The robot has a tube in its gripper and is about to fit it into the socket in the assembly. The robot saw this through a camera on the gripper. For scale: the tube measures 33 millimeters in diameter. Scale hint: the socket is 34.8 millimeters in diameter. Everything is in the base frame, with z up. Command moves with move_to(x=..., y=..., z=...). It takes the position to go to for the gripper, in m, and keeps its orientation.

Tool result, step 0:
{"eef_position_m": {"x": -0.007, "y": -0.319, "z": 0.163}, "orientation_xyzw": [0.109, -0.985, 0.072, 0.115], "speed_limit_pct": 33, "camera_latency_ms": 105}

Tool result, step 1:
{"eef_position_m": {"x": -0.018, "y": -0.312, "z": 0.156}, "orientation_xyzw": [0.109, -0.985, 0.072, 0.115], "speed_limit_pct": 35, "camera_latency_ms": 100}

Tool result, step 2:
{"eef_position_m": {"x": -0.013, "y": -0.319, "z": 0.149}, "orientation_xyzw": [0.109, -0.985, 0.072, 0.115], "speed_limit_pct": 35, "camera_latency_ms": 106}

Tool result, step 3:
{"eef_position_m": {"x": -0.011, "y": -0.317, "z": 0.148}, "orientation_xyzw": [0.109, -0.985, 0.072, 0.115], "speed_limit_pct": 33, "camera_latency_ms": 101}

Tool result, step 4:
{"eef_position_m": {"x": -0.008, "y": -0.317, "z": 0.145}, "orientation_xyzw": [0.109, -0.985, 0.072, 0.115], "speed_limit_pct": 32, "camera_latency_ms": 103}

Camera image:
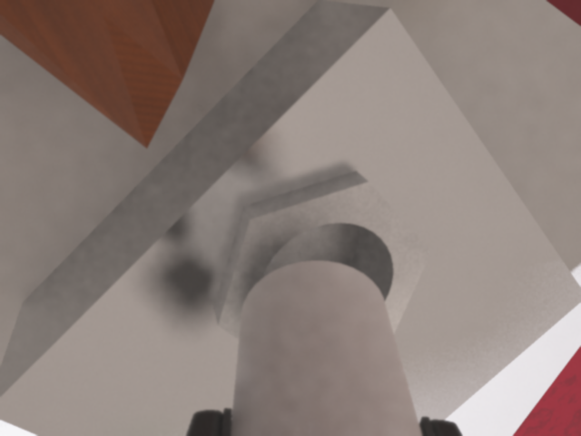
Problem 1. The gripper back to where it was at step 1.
move_to(x=-0.018, y=-0.312, z=0.156)
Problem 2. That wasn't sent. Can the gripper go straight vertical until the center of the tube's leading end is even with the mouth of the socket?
move_to(x=-0.008, y=-0.317, z=0.136)
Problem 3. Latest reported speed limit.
32%
